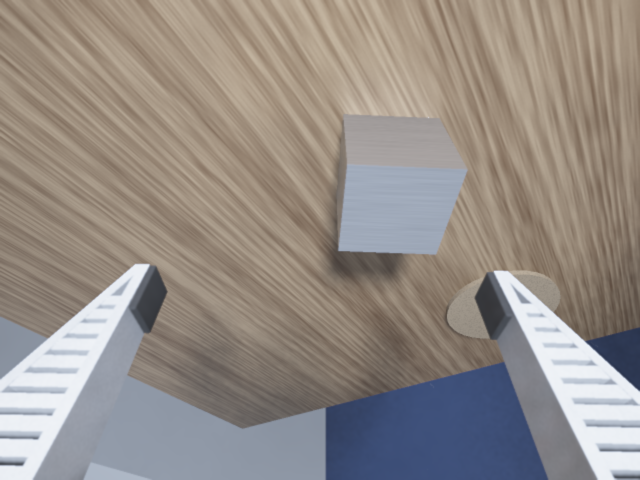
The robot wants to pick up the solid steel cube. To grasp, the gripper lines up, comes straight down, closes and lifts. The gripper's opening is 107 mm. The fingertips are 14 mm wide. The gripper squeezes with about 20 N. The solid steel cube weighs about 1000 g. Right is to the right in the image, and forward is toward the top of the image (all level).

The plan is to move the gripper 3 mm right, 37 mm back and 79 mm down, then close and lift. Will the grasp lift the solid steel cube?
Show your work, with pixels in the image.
Open fingertips: [235, 217] and [421, 220]
Their height above the table: 25 mm
Way in: a finger hits the solid steel cube at [437, 243].
Answer: No.
